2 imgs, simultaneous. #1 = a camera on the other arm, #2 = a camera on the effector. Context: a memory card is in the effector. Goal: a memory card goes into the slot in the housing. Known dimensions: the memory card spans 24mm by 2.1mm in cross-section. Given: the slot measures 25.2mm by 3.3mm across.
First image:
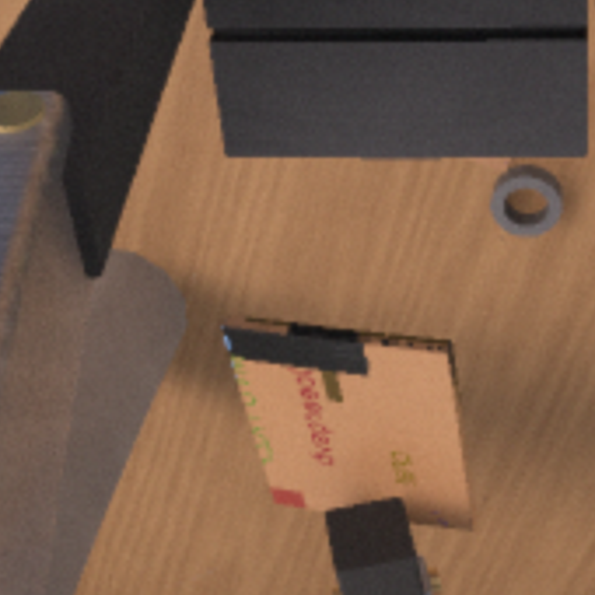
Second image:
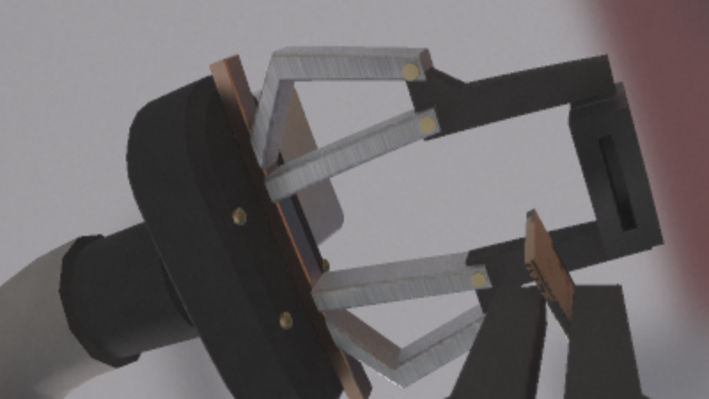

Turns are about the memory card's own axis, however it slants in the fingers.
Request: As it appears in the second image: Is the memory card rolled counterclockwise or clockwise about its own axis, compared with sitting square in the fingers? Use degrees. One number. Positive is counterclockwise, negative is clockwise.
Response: 23.9
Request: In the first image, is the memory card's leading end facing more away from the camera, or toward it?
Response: Toward
